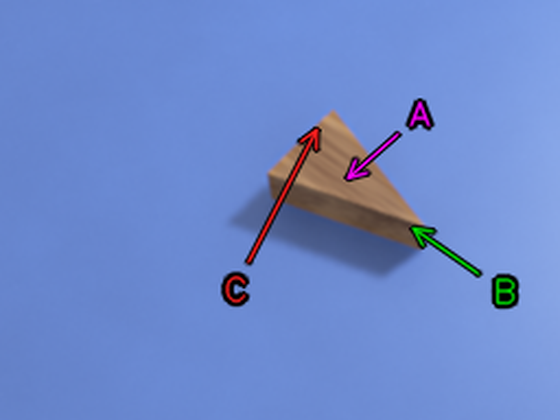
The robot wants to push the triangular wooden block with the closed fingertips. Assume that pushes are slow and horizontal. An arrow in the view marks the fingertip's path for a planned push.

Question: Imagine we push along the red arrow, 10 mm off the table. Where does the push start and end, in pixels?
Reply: From (248, 262) to (316, 130)

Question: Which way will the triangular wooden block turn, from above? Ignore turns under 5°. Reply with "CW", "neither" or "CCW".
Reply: CW
